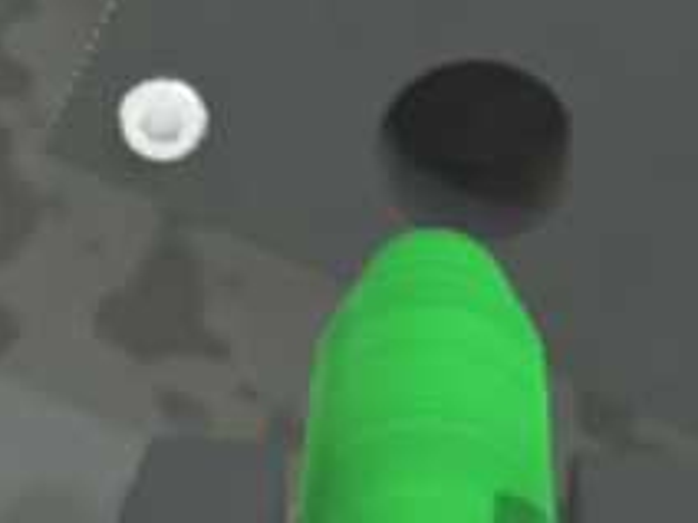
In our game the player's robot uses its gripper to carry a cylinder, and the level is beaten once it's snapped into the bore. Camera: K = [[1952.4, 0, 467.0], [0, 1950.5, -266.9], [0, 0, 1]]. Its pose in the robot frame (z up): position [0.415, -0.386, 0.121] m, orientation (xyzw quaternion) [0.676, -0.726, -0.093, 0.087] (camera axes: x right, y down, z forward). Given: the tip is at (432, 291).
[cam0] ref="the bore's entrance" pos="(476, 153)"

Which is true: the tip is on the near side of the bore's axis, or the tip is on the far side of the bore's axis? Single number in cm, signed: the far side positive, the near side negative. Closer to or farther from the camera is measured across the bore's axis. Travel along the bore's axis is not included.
0.25
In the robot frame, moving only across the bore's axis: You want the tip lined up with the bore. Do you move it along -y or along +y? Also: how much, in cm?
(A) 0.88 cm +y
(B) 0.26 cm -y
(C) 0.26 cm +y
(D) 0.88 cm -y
B
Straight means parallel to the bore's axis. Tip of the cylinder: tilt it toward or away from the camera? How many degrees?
Away, 3.5°
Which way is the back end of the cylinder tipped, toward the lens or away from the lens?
Away from the lens
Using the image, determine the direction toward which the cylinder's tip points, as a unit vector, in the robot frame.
[0.06, -0.01, -1.00]
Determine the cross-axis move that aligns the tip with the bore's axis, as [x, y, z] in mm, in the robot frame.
[2.3, -2.6, 0.0]
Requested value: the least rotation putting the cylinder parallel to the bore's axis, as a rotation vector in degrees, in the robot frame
[0, 4, 0]
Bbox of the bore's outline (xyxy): [375, 60, 577, 243]
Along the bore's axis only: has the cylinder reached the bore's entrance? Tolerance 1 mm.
No
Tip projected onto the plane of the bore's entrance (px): (435, 191)
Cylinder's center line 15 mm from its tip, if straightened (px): (426, 464)
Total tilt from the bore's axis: 3.5°
